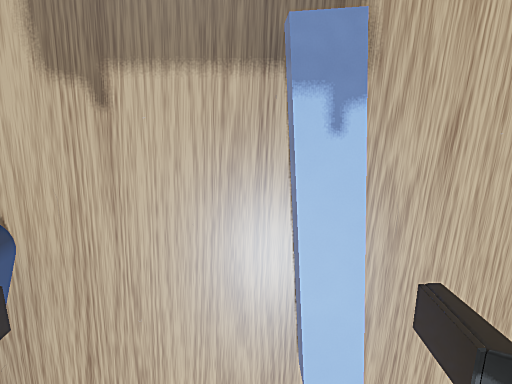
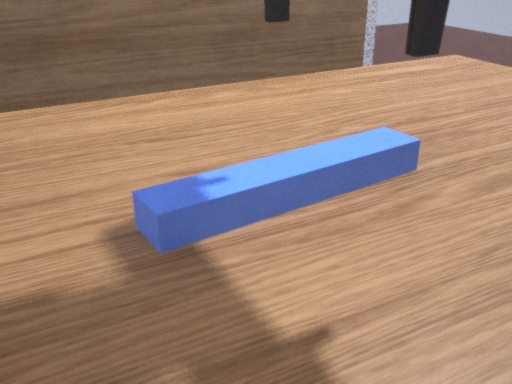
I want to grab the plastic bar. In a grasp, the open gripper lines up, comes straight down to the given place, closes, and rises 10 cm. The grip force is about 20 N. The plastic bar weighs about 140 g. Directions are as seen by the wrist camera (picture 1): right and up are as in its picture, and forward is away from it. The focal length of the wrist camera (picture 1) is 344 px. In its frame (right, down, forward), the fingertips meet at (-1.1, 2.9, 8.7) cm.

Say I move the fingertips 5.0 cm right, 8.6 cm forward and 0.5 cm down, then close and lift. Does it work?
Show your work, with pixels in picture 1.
Open fingertips: (230, 259) and (434, 258)
Their height above the table: 2.8 cm
Way in: clear.
Between the pads: nothing. They close 0.5 cm short of it.
Answer: No.
